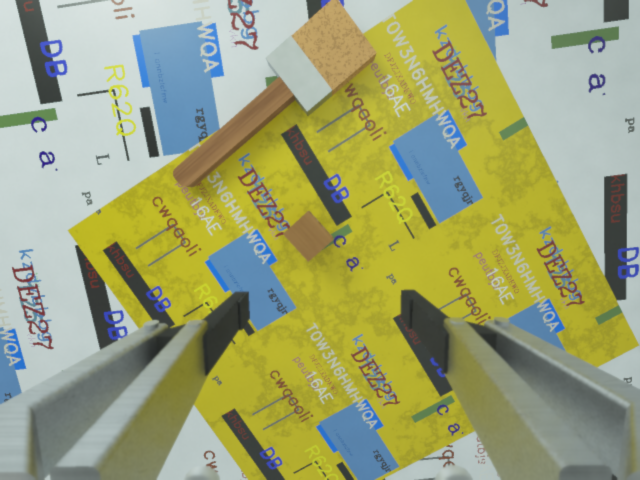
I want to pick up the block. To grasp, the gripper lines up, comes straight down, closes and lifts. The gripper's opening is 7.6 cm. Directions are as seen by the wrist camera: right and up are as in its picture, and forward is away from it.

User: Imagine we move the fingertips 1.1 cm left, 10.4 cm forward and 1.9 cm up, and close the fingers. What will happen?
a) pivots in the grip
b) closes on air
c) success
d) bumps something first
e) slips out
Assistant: e

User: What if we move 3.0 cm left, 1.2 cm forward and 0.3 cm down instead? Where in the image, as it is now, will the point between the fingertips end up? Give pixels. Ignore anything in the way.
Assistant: [269, 305]

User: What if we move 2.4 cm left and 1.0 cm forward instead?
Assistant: [280, 299]

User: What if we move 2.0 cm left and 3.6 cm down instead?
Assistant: [284, 374]

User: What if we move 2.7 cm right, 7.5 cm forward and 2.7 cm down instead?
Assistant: [357, 316]

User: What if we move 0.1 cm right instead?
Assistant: [325, 304]

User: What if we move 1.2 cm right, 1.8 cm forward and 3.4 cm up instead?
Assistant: [345, 236]

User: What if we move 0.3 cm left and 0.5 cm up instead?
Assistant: [319, 294]

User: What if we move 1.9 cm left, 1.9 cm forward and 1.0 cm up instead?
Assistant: [290, 278]
